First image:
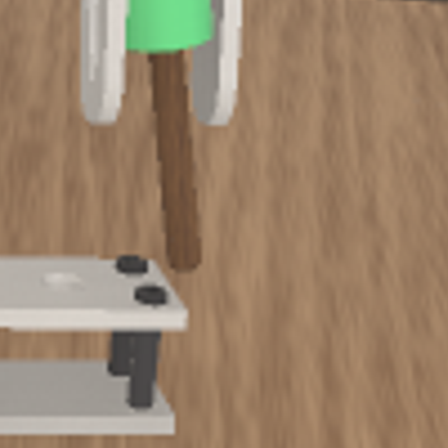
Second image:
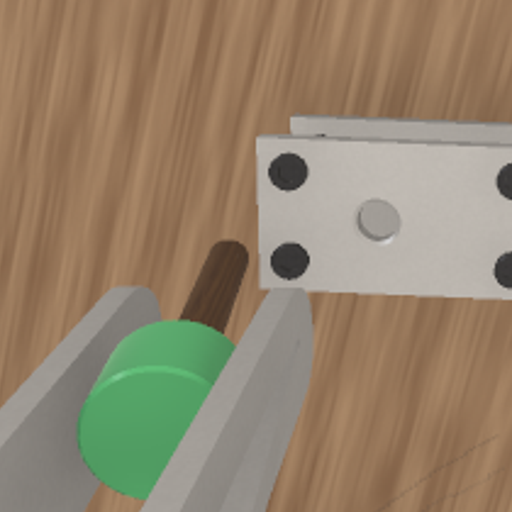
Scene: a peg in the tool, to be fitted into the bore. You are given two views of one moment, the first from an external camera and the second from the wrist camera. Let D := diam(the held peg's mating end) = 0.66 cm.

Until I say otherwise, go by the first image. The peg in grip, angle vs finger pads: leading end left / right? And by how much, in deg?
10° right

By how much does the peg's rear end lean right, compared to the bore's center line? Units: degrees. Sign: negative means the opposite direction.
-11

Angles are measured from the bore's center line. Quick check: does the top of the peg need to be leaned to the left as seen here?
No.

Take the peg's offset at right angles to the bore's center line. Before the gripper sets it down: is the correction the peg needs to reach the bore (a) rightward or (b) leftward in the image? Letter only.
b

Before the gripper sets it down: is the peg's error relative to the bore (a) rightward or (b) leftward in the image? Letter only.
a

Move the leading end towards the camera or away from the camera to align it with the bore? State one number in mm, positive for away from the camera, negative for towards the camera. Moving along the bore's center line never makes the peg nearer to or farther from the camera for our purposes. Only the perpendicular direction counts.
-13

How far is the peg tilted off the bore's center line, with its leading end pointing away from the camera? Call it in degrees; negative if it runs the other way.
-2

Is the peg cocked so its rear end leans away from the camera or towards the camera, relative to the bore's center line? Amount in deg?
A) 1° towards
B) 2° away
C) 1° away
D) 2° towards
B
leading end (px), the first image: (185, 268)
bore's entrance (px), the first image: (64, 282)
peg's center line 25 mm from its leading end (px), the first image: (174, 141)
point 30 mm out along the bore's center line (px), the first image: (79, 129)
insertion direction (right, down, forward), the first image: [-0.06, 0.94, 0.33]
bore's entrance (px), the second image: (376, 222)
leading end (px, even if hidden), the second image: (229, 255)
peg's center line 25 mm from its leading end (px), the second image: (204, 317)
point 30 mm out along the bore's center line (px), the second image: (336, 278)
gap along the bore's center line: 1 mm
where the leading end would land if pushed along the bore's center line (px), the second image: (230, 254)
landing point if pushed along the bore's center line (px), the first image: (185, 270)

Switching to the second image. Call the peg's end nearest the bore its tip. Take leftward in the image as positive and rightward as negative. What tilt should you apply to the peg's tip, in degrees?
-10°

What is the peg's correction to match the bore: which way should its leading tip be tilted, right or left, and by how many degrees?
Right, 10 degrees
